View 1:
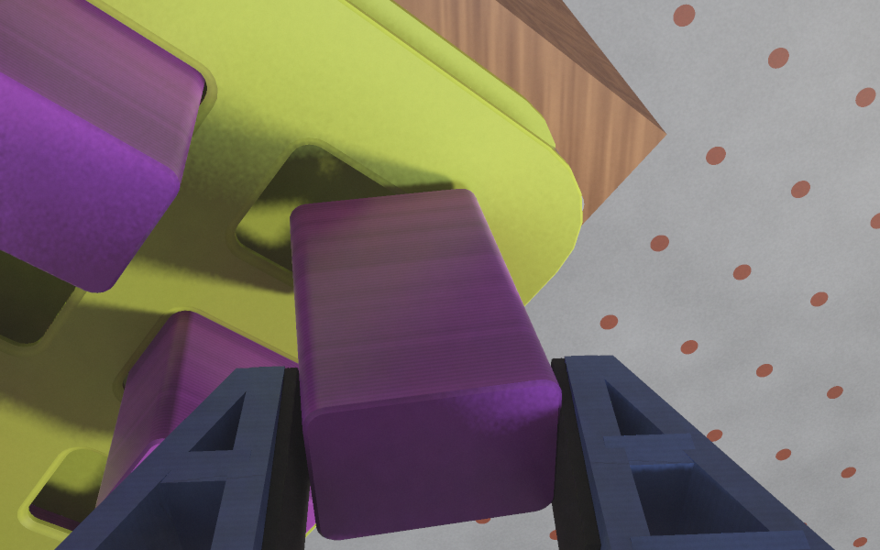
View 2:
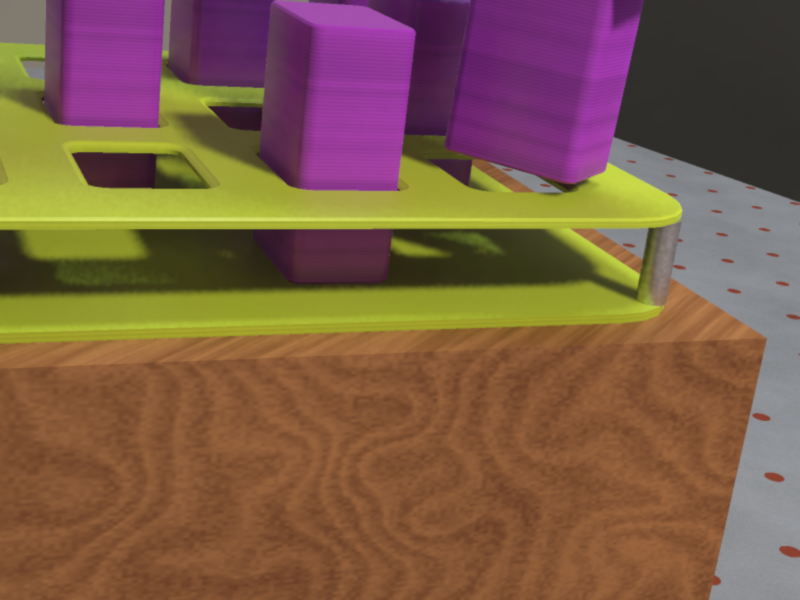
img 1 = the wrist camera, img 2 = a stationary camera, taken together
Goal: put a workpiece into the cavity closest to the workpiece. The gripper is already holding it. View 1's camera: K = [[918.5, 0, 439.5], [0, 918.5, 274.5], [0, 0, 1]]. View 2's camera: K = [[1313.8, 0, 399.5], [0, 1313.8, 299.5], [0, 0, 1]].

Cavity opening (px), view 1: [345, 239]
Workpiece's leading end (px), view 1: [386, 252]
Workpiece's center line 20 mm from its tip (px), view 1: [408, 342]
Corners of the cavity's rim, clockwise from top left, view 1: [303, 139], [459, 236], [380, 326], [226, 242]
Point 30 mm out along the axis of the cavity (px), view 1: [355, 387]
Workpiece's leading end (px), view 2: [524, 160]
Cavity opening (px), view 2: [495, 169]
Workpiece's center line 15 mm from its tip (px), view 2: [542, 70]
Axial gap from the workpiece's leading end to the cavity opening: 2.9 mm
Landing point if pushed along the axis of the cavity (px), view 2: [522, 177]
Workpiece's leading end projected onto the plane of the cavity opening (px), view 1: [385, 241]
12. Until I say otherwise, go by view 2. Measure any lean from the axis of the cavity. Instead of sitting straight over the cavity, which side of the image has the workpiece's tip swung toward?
Left
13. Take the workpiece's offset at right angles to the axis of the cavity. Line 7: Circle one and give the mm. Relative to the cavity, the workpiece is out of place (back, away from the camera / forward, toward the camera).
Forward, toward the camera, 2.7 mm
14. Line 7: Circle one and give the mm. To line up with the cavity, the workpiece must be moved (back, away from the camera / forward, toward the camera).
Back, away from the camera, 2.7 mm
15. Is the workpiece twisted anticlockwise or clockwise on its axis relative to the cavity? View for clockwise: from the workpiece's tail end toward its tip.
Anticlockwise
